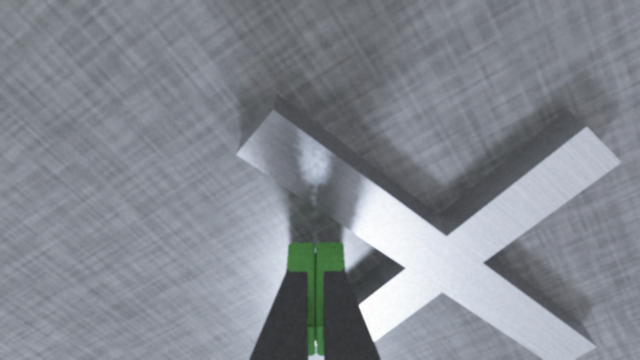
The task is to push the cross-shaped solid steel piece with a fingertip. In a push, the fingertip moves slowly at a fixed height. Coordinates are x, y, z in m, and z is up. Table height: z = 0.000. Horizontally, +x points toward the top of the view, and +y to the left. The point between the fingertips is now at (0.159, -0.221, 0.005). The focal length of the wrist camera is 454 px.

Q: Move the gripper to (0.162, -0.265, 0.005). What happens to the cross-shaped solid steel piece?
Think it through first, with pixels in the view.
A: The push goes from (316, 257) to (456, 250).
In the view, it goes mostly right.
The center of mass is at (440, 253).
The push's line passes through the center of mass.
Pushing right, through the center of mass, slides it with almost no turn.
Answer: It slides along with almost no turn.

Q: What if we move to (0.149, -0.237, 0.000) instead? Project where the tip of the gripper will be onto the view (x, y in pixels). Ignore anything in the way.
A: (365, 269)

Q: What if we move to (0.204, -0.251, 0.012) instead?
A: (435, 138)
